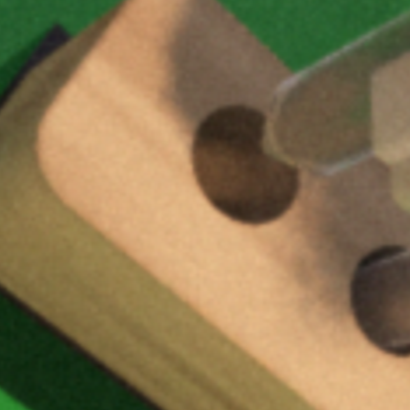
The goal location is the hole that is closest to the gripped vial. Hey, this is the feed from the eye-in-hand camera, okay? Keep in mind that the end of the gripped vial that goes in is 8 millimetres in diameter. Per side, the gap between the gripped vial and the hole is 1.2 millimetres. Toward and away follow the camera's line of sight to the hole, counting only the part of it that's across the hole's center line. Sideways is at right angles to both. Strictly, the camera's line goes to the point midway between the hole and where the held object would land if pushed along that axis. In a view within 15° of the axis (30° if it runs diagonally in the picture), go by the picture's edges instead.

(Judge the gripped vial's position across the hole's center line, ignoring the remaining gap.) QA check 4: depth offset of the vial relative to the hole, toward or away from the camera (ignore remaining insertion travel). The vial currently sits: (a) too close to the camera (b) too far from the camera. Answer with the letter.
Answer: a
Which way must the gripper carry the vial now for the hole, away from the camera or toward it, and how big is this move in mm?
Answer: Away from the camera, 1 mm.
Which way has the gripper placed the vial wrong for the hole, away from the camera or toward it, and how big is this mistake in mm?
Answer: Toward the camera, 1 mm.
